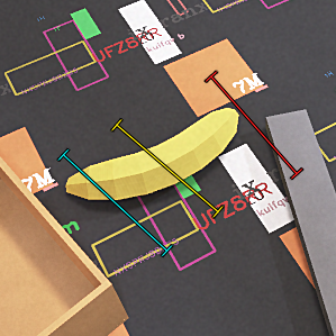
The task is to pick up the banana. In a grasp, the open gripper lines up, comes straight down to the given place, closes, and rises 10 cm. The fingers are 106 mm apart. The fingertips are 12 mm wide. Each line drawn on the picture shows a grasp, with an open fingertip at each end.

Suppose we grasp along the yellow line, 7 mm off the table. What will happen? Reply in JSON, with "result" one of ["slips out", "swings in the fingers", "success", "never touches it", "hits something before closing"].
{"result": "success"}
